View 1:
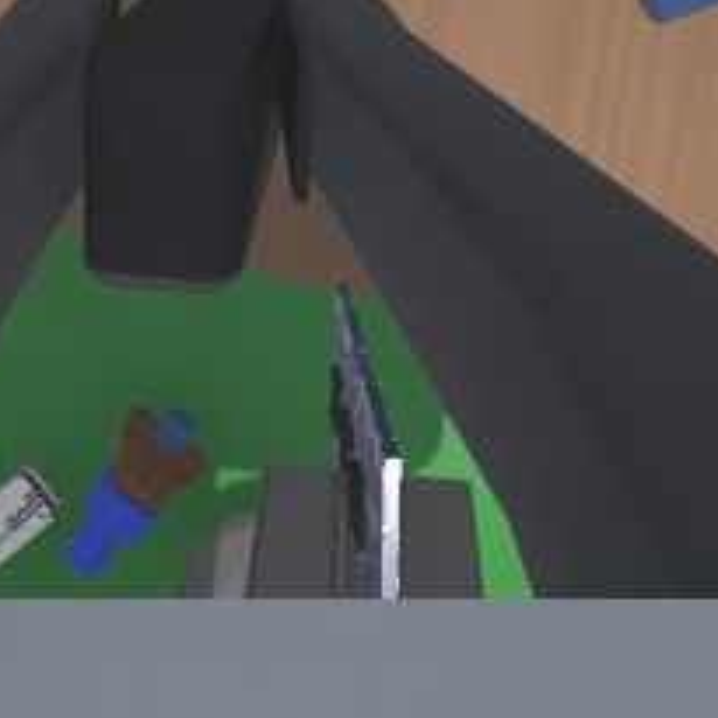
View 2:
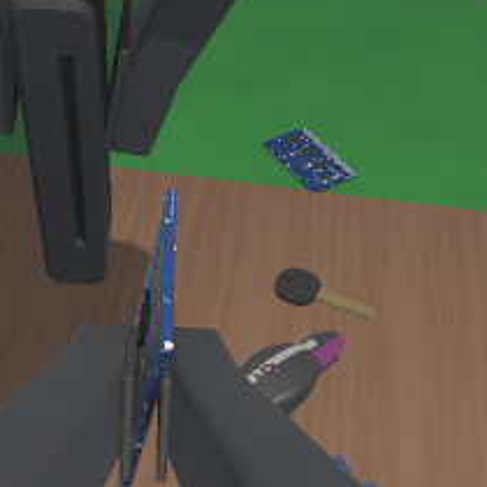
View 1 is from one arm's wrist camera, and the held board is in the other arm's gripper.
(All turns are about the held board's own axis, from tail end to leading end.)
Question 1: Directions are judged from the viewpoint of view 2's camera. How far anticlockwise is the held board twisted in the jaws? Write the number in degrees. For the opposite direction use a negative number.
-7
